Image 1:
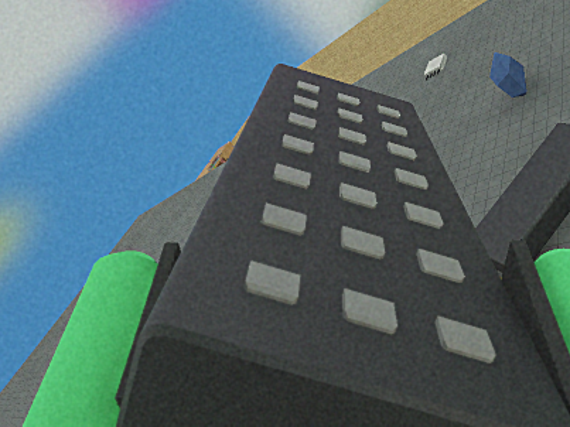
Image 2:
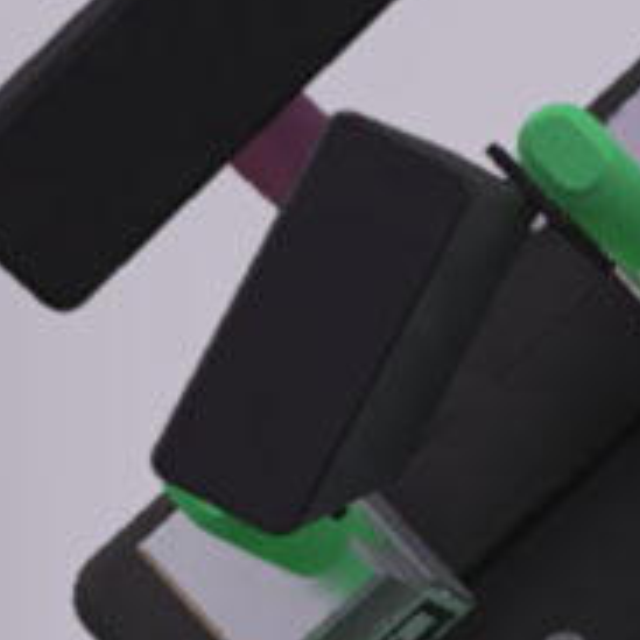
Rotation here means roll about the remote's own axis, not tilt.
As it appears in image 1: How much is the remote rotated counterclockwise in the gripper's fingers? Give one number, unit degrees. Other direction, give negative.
-19
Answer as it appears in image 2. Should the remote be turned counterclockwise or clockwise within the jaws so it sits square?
clockwise
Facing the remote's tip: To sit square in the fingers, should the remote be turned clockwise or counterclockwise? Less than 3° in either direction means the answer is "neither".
clockwise
